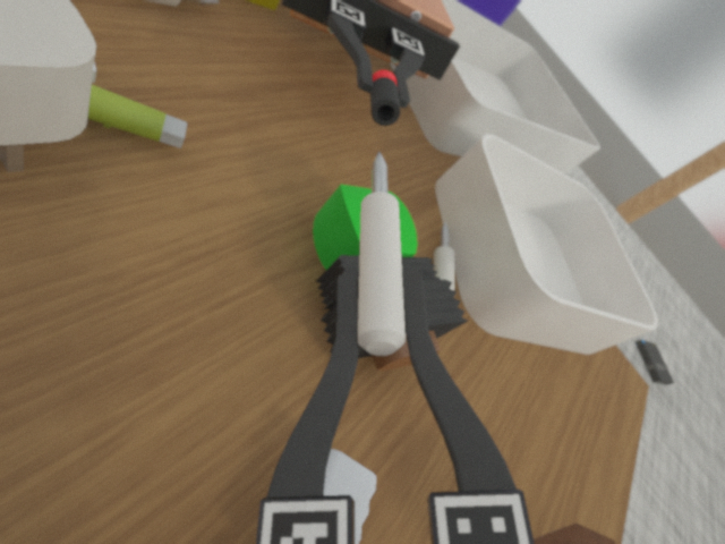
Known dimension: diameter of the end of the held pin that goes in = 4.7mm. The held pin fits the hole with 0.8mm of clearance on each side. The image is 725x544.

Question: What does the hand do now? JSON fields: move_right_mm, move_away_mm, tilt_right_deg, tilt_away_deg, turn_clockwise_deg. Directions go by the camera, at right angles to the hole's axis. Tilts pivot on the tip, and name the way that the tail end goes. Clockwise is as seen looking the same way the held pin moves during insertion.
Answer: {"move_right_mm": 3.5, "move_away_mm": -2.7, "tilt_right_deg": 2, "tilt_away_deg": -4, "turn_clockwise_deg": 0}

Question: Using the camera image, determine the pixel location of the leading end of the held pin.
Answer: (379, 152)

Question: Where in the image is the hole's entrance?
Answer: (385, 113)

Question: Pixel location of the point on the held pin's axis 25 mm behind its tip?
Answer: (379, 207)

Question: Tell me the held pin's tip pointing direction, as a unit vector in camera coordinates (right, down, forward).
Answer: [0.01, -0.80, 0.60]

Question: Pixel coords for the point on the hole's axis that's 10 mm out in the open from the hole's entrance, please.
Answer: (387, 128)

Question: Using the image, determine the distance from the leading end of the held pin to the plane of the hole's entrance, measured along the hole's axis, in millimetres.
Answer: 20

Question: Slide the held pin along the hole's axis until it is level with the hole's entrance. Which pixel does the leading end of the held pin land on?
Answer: (376, 121)

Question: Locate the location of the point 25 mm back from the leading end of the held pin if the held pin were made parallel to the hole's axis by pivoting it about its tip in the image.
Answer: (382, 202)

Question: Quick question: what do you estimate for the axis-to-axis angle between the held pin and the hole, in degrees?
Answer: 4
